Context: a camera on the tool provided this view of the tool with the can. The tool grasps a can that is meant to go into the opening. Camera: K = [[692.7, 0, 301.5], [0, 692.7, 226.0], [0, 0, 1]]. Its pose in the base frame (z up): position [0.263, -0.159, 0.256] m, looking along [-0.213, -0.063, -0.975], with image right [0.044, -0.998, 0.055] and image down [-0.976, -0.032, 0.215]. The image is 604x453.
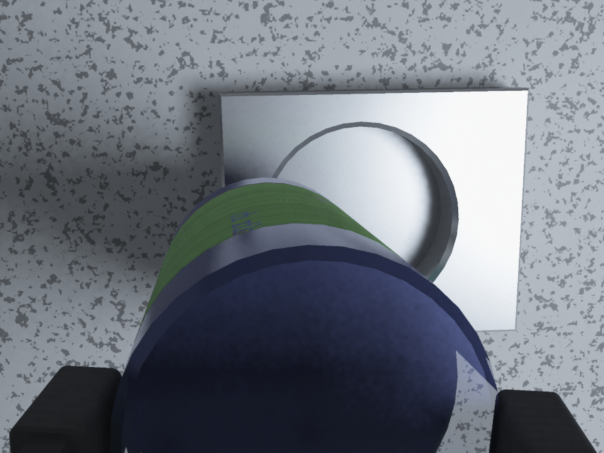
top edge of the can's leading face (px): (263, 183)
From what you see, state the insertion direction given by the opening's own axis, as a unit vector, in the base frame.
[0.00, 0.00, -1.00]
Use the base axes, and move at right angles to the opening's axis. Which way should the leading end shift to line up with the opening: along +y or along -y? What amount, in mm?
-y, 34.8 mm
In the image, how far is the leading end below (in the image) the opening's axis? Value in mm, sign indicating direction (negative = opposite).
+9.0
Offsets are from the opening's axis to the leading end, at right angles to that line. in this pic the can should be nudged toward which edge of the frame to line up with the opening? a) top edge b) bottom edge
a
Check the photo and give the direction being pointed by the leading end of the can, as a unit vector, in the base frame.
[-0.06, 0.06, -1.00]
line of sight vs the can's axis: 13.9°
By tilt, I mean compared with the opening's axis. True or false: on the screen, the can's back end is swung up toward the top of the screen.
True
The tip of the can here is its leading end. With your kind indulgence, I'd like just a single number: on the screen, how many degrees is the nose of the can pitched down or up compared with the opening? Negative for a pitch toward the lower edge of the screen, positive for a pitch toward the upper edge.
-3.0°
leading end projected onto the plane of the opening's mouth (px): (265, 247)
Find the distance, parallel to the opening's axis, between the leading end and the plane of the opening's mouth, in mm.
Can't tell exactly from nearly end-on: about 16 to 42 mm. A side view would help.
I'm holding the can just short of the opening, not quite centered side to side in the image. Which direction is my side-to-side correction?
Rightward.
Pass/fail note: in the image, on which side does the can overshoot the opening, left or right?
Left
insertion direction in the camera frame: [-0.05, -0.22, 0.97]
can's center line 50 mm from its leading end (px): (278, 322)
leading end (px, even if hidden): (265, 275)
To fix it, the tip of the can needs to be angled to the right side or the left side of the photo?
It needs to be angled to the right side.
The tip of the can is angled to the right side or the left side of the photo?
It is angled to the left side.
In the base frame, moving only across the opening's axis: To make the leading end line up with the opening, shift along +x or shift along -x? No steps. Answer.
+x
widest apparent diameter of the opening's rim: 188 px
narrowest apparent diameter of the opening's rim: 181 px
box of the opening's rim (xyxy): [267, 128, 453, 311]
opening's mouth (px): (360, 222)
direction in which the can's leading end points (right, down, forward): [-0.12, -0.16, 0.98]
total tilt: 4.7°
